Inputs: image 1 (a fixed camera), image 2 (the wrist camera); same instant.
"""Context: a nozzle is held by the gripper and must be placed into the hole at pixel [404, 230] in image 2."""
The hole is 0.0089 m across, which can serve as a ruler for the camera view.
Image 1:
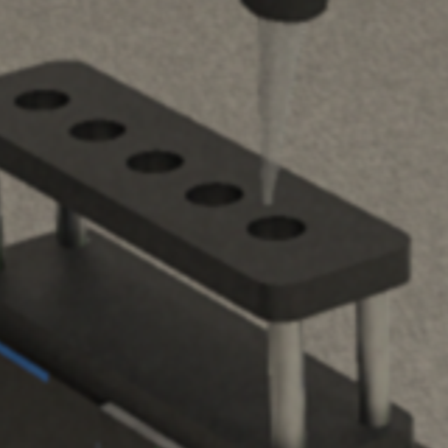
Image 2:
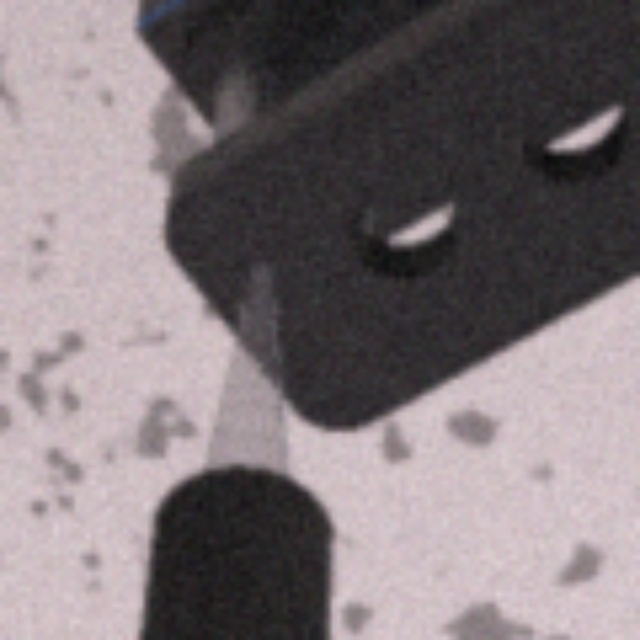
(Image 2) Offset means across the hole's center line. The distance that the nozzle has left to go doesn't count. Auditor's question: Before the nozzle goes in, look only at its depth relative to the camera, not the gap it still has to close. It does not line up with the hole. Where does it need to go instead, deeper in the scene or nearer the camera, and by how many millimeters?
Deeper in the scene, 1.5 mm
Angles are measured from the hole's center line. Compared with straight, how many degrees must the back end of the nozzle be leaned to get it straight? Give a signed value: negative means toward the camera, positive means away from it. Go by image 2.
-6°
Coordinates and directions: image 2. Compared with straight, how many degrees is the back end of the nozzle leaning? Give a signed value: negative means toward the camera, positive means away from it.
+6°
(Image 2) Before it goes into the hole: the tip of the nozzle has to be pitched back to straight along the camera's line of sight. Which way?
Away from the lens
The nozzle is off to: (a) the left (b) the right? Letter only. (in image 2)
a
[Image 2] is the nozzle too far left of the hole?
yes
